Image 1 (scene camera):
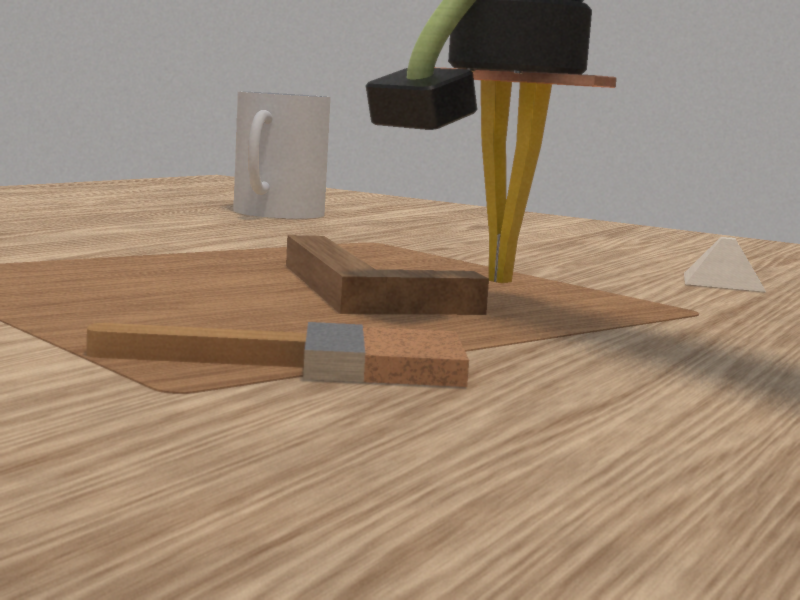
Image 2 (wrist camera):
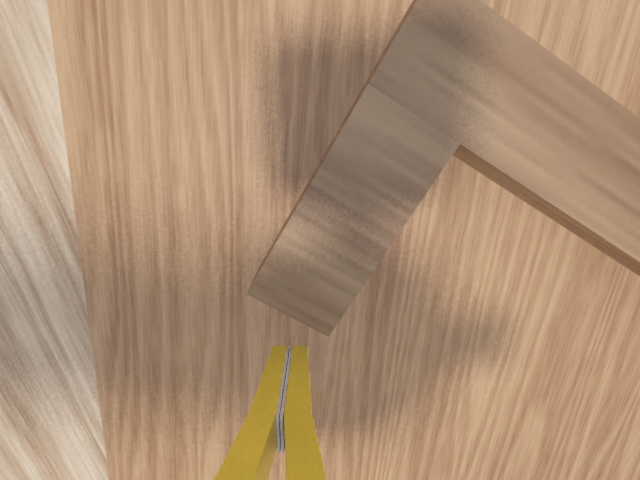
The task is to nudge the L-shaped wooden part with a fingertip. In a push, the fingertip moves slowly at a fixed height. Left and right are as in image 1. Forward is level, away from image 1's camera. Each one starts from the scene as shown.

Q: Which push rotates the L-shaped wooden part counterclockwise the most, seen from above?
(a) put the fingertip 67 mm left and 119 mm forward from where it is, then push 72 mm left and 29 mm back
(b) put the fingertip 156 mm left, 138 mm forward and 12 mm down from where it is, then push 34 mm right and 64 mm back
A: (a)

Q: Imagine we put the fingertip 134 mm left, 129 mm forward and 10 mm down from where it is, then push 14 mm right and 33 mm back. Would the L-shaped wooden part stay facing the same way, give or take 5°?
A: Yes

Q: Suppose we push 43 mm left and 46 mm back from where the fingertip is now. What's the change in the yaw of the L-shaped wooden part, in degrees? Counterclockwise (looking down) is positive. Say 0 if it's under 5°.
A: -23

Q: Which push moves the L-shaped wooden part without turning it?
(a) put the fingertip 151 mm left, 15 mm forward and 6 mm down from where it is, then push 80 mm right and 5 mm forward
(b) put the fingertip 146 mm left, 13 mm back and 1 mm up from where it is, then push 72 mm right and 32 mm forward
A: (a)

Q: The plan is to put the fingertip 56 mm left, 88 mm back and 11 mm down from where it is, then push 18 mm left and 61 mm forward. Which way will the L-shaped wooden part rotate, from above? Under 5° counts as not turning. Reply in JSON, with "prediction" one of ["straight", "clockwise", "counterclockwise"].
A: {"prediction": "straight"}

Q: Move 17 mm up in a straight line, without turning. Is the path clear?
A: Yes

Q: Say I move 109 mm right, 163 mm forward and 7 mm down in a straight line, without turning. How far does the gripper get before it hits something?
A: All the way

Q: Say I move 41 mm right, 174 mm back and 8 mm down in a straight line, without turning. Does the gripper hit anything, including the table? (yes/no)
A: no
